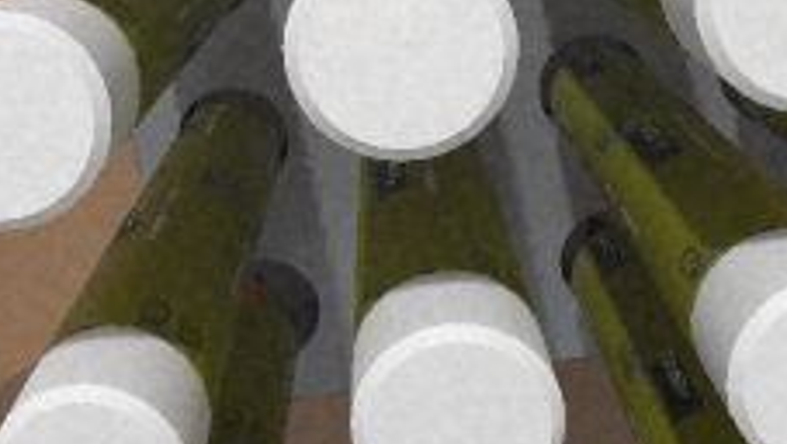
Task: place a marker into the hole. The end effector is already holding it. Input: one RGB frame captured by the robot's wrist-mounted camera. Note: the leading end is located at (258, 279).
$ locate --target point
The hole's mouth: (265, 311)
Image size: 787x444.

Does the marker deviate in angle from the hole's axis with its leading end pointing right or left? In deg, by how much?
0.3° right

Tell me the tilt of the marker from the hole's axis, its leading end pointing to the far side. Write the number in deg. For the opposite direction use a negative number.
0.4

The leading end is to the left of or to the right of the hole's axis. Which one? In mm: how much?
2.1 mm left

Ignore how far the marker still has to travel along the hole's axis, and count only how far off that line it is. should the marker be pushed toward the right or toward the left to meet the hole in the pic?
toward the right

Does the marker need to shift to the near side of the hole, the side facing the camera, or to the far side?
far

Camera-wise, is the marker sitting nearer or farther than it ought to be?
nearer

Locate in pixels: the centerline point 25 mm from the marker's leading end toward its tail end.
(245, 329)

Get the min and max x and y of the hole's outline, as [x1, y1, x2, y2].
[211, 259, 319, 361]

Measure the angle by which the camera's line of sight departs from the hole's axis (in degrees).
18.2

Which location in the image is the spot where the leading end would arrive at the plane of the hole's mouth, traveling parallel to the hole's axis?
(258, 278)
